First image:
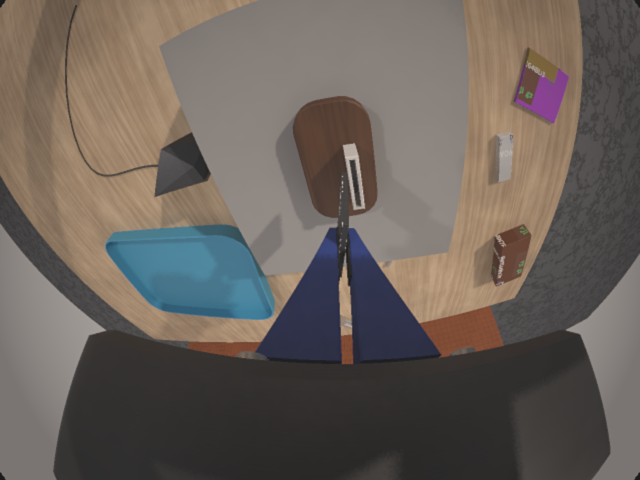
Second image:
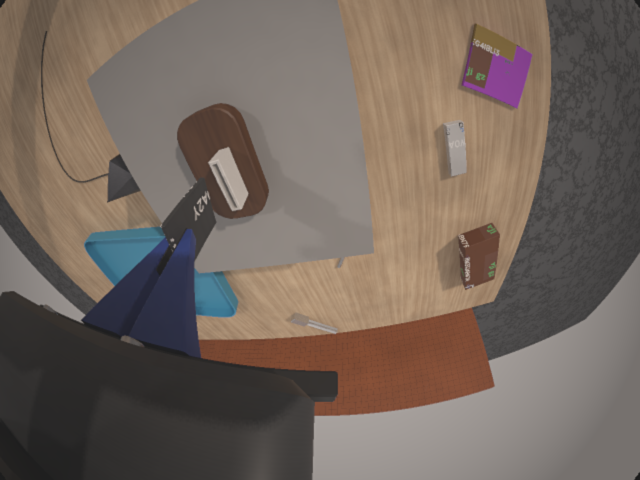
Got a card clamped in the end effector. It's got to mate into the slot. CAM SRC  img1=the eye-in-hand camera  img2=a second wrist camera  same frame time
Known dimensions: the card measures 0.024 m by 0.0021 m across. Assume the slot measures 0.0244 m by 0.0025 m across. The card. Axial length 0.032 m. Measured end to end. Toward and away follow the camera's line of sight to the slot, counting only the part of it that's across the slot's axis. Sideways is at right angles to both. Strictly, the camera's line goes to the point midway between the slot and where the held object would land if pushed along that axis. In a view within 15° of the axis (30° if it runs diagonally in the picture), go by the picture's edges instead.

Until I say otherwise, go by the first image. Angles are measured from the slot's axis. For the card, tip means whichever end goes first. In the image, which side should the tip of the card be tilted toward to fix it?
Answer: Left

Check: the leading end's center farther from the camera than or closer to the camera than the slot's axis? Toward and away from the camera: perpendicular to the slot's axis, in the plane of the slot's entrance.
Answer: Farther

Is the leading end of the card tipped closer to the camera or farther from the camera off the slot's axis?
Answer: Farther

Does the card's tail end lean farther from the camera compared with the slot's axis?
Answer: No

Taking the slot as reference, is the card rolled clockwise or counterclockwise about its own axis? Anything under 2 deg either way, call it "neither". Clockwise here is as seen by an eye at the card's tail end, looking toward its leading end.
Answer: Clockwise

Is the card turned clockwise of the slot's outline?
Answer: Yes.

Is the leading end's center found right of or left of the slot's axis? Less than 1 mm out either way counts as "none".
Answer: Left

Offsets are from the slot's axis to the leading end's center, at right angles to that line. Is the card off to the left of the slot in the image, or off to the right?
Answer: It's off to the left.
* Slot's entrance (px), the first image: [355, 184]
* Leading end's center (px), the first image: [342, 198]
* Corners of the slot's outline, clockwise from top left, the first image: [349, 160], [355, 159], [361, 206], [356, 207]
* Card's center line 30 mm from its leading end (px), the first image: [341, 249]
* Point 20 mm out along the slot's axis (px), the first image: [361, 212]
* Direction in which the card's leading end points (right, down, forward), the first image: [0.07, -0.68, 0.73]
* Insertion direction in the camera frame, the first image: [0.02, -0.69, 0.72]
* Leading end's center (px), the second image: [208, 200]
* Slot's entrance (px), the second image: [225, 187]
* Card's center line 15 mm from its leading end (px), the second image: [193, 222]
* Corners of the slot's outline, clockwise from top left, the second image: [212, 164], [216, 163], [237, 207], [233, 208]
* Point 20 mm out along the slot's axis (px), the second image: [209, 214]
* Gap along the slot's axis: 7 mm
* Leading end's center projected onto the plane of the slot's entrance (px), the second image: [214, 191]
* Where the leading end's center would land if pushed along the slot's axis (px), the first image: [341, 188]
